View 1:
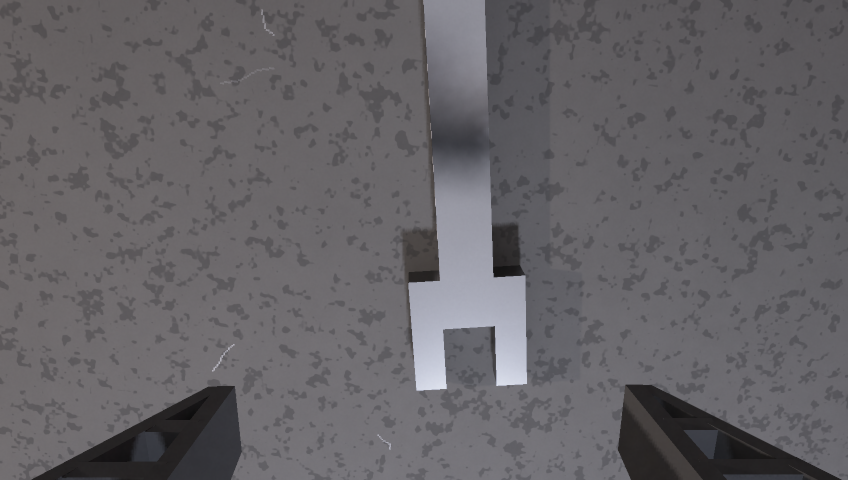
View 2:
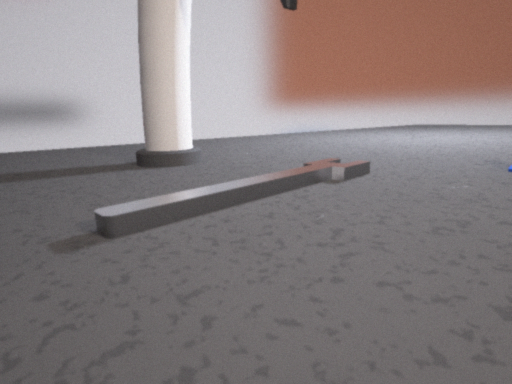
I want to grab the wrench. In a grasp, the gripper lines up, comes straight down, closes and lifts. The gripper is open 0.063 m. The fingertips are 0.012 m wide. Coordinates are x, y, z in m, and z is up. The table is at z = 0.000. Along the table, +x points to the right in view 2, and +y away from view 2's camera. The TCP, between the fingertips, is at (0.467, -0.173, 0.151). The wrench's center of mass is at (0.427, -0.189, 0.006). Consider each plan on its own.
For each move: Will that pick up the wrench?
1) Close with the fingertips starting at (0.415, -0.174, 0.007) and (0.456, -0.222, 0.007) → Yes.
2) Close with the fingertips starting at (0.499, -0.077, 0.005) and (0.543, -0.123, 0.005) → No.
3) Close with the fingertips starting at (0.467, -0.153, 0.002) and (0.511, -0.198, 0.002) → No.
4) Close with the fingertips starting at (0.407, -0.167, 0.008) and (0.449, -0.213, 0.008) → Yes.
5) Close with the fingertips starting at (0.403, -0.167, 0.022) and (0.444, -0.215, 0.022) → No.
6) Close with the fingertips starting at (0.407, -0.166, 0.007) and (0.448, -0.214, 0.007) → Yes.
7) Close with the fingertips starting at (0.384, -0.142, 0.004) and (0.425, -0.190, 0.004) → No.
